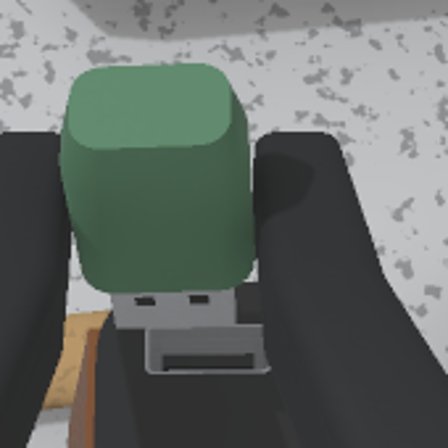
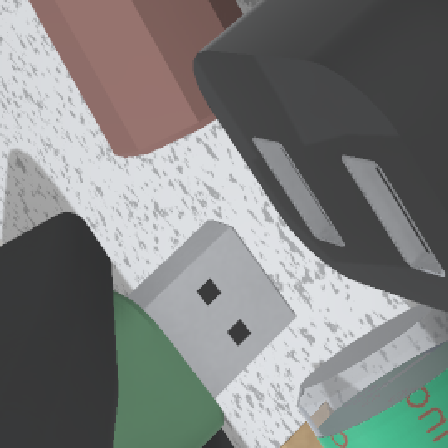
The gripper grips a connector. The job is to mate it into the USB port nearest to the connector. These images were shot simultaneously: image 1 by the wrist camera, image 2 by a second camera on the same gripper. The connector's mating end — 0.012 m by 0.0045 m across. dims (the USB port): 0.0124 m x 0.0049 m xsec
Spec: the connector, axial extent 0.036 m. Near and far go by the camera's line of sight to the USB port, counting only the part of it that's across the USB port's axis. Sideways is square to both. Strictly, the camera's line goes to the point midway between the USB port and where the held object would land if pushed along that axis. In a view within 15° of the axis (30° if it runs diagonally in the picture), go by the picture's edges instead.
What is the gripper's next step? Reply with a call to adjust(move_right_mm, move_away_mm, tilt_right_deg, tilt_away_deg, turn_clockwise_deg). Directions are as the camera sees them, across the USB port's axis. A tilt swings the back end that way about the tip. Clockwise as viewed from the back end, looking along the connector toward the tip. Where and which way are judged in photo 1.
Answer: adjust(3.1, -0.8, 2, 0, 0)
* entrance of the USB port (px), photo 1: [208, 348]
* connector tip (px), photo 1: [175, 307]
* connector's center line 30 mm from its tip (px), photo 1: [154, 145]
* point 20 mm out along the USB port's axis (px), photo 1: [205, 253]
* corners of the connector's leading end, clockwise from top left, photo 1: [116, 289], [234, 285], [235, 325], [115, 329]
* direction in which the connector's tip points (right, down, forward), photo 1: [0.07, 0.63, 0.77]
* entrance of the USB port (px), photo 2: [298, 191]
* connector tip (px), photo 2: [253, 267]
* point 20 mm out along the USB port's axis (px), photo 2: [147, 328]
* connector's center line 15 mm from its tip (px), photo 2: [142, 374]
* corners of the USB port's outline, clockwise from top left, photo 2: [253, 139], [280, 144], [344, 244], [315, 236]
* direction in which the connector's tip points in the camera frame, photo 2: [0.73, -0.64, 0.25]
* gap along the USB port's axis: 0.78 cm
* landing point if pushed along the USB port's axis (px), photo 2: [310, 215]
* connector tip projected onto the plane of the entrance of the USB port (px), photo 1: [177, 342]
